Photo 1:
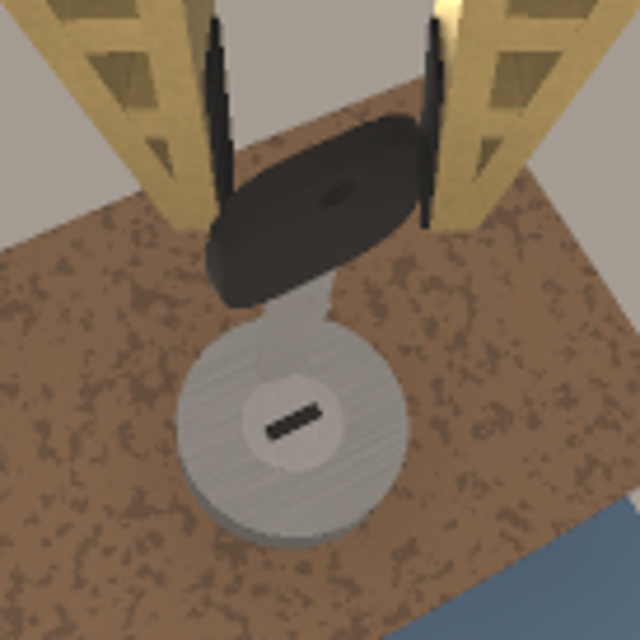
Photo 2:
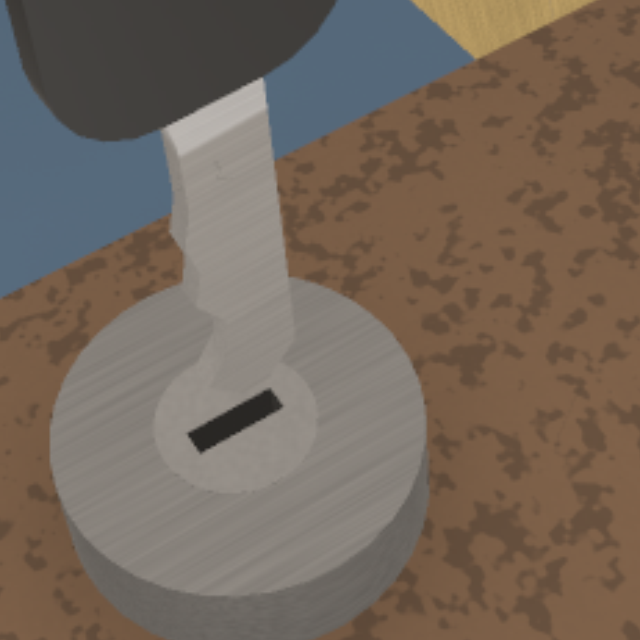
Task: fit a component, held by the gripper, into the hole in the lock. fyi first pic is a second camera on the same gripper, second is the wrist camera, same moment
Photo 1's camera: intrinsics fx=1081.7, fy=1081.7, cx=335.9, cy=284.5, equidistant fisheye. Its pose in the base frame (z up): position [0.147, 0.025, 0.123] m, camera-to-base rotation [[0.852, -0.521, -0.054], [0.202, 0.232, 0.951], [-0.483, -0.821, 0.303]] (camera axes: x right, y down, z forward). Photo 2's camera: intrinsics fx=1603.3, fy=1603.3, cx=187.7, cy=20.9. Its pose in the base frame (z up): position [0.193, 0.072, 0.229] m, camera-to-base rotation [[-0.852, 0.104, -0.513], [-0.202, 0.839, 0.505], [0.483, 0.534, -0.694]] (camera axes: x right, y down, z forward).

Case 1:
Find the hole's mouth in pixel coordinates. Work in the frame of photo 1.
(293,422)
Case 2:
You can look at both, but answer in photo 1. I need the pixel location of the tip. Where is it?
(284,369)
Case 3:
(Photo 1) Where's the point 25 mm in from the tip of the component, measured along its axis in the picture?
(302,291)
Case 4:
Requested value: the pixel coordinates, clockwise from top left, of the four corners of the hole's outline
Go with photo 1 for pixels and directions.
(262,427), (315,401), (323,416), (270,442)
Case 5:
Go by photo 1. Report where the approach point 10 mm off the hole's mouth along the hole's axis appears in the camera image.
(299,399)
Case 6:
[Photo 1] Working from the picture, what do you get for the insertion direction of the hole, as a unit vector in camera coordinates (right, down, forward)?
[-0.12, 0.41, 0.91]
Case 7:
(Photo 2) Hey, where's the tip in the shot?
(248,376)
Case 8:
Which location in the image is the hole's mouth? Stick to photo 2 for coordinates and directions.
(235,420)
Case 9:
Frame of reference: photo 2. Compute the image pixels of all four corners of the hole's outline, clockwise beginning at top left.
(186,433), (269,387), (284,407), (200,454)
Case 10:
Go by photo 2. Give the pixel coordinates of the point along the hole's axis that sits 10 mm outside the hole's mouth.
(222,348)
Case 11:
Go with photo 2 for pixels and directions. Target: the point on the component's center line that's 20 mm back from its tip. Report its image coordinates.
(221,205)
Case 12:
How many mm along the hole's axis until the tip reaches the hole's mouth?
11.0 mm
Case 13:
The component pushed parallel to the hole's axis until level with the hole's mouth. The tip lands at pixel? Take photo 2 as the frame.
(261,455)
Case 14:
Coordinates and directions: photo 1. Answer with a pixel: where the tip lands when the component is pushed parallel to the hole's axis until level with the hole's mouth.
(278,396)
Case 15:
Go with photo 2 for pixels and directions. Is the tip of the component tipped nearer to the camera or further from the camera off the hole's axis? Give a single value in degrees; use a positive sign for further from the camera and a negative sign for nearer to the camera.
0
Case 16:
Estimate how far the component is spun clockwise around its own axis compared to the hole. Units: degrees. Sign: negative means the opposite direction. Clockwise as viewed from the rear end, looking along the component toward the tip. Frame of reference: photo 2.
-2
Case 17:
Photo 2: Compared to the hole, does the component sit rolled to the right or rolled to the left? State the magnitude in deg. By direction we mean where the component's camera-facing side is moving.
2° right
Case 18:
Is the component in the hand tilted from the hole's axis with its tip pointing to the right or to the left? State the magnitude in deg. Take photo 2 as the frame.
0°
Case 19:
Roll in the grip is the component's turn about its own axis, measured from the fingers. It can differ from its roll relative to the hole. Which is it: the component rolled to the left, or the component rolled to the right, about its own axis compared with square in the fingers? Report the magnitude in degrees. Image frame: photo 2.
31° right
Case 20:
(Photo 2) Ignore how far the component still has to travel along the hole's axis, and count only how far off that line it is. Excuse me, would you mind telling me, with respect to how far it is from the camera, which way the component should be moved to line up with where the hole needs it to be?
Farther from the camera
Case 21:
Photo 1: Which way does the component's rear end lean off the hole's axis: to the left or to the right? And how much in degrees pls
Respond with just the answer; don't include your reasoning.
0°
